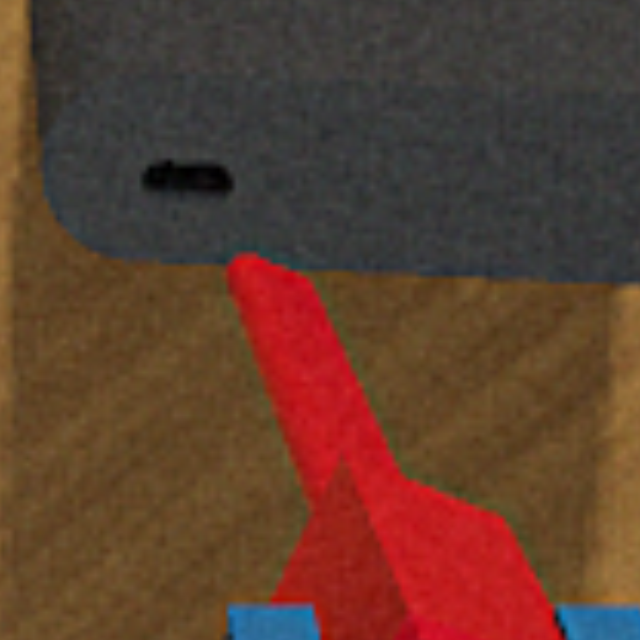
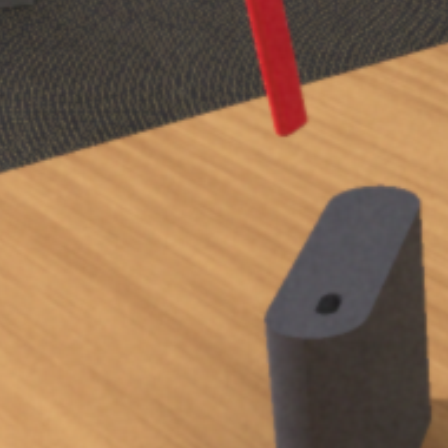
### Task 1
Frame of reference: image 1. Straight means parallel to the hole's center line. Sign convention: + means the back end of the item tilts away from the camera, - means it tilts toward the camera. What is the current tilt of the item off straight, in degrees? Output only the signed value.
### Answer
-7
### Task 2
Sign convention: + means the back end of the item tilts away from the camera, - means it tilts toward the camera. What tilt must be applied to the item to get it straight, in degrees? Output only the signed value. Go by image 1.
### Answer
+7
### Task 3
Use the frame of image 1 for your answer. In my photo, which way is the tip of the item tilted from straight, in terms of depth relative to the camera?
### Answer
Away from the camera
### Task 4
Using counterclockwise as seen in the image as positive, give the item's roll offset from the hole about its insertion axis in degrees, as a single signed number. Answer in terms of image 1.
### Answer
-20
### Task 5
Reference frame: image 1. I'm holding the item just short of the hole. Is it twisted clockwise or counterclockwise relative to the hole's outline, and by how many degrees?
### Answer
Clockwise, 20 degrees.
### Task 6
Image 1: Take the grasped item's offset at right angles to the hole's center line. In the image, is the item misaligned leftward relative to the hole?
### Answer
No
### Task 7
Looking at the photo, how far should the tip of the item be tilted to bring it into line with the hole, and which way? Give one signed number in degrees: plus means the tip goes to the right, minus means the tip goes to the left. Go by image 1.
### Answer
3°
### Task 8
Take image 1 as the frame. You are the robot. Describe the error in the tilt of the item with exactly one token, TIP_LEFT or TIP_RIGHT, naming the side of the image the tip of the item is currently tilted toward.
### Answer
TIP_LEFT
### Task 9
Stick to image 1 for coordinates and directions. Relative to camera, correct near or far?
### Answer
Far
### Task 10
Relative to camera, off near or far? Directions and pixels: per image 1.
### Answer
Near
